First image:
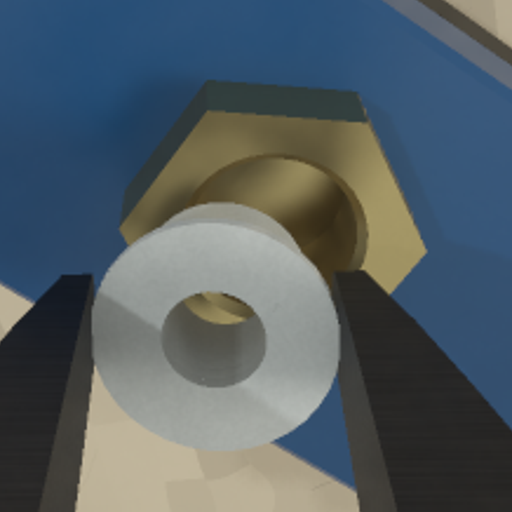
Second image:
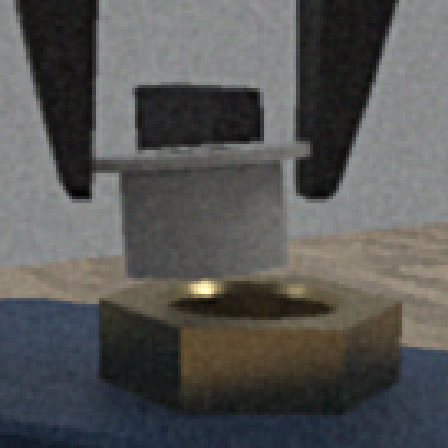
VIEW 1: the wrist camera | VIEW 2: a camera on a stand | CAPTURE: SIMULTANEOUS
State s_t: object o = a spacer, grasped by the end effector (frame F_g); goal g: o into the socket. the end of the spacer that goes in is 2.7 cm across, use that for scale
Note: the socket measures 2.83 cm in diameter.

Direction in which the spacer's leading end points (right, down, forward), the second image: [0.07, 1.00, 0.03]

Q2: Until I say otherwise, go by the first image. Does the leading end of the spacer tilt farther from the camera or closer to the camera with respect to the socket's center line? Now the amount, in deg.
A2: 6 degrees farther

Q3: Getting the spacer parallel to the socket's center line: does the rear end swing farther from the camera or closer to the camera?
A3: Farther
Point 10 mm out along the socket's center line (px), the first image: [276, 271]
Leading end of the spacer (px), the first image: [223, 280]
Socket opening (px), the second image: [252, 299]

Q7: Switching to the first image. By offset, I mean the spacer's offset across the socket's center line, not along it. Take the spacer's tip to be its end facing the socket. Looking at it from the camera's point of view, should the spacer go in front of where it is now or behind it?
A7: front

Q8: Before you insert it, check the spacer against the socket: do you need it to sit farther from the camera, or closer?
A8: Closer
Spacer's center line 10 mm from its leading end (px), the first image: [218, 309]
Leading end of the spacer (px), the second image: [207, 269]

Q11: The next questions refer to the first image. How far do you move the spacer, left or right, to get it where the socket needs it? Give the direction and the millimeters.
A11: 8.6 mm right

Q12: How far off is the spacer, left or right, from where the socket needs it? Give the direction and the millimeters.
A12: 8.6 mm left
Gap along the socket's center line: 6.1 mm

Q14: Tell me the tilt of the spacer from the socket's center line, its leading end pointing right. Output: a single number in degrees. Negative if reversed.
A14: 5

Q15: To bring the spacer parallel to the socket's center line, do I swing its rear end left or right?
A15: Right
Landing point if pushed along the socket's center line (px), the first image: [223, 261]
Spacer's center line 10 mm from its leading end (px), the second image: [203, 209]
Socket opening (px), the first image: [273, 240]
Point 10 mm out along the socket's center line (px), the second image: [253, 241]
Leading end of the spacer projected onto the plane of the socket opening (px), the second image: [206, 305]
